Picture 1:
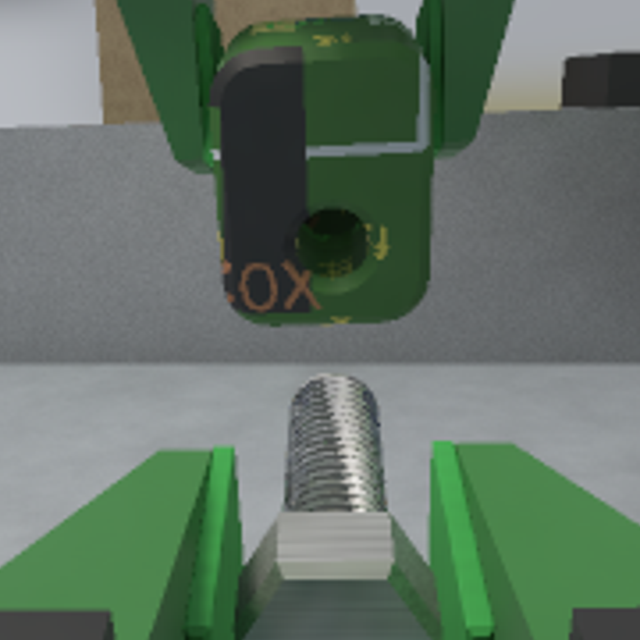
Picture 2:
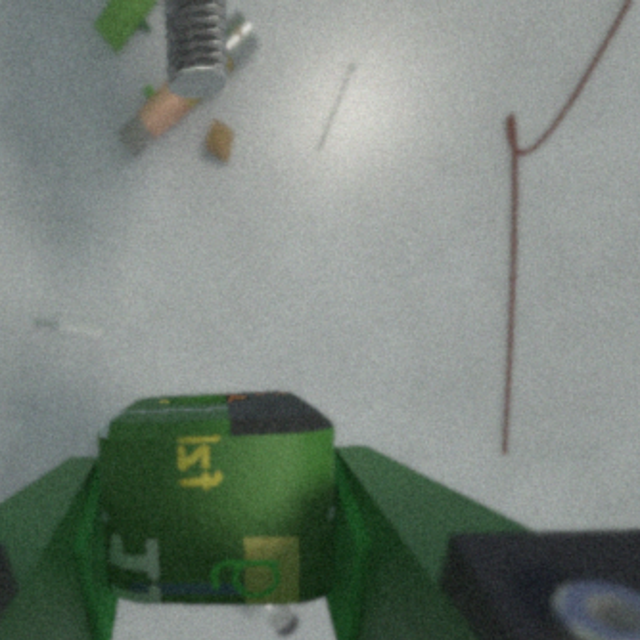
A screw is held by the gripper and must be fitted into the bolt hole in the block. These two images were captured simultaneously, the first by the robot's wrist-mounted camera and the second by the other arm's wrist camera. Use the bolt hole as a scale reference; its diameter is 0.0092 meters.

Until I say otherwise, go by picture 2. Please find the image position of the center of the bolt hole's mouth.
[206, 399]

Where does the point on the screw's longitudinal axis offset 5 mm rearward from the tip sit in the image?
[196, 42]

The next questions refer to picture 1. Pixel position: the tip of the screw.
[333, 409]

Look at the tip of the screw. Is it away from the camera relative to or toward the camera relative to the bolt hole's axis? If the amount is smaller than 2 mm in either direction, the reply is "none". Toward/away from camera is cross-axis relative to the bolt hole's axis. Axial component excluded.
none

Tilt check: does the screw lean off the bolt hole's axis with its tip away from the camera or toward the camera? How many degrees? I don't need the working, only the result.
0°

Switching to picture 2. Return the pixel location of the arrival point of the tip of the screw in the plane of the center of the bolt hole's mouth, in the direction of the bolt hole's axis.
[208, 399]

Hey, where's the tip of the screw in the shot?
[197, 85]

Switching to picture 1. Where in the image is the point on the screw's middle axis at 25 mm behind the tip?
[336, 591]

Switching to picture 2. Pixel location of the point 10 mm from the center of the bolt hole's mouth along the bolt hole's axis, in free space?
[203, 327]

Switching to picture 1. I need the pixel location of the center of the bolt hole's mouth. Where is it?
[332, 247]

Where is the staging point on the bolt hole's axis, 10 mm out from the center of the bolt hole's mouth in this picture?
[333, 278]

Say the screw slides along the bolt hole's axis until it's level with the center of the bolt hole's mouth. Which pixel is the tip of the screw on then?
[329, 247]
